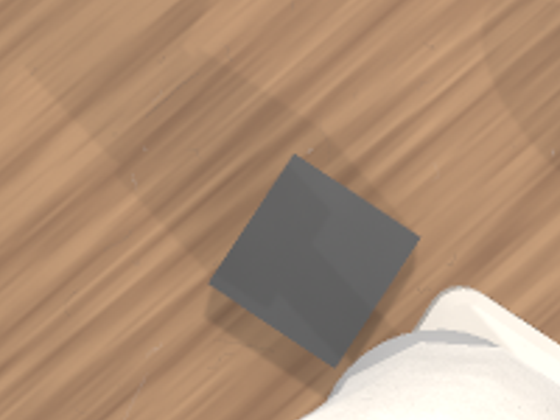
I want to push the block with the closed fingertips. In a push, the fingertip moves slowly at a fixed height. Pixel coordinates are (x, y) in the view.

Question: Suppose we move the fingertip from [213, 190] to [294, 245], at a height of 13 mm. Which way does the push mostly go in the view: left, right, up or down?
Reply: right

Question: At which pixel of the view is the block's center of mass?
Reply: [315, 259]

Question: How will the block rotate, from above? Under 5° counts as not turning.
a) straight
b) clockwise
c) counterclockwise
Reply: a
